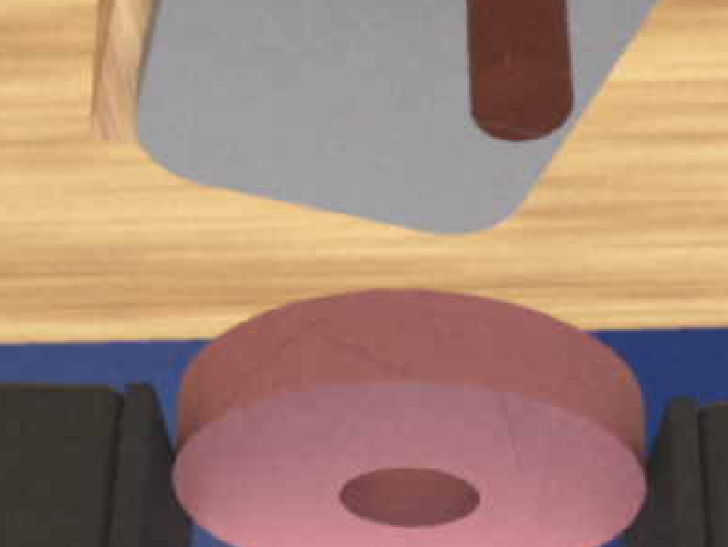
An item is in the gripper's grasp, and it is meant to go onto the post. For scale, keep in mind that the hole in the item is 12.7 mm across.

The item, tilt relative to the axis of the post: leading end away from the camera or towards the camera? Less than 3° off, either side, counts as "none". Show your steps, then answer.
If it were straight, the item would be seen about 61° from end-on
It's seen about 62° from end-on
Its back end leans 62 - 61 = 1° away from the camera, so its leading end points towards the camera
So: none
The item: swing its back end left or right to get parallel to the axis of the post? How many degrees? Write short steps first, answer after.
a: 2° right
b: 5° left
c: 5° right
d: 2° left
Leading end at (411, 418)
10 mm back along its center line: (409, 518)
If it were straight, that would be at (413, 518)
The difference has a component of 4.5 px left
At about 11.13 px/mm, that's 4.5 / 11.13 = 0.4 mm
Its back end leans asin(0.4 / 10) = 2° that way, so its leading end points right
So: a
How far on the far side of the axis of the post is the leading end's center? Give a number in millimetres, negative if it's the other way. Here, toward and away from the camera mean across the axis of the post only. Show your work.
Leading end at (411, 418), post at (521, 106)
Gap along the axis ≈ 30.9 mm
Pushed straight on, it lands at (405, 138)
Its miss has a component of 26.2 px away from the camera
Scale that way ≈ 7.23 px/mm
Offset = 26.2 / 7.23 = 3.6 mm
So: 3.6
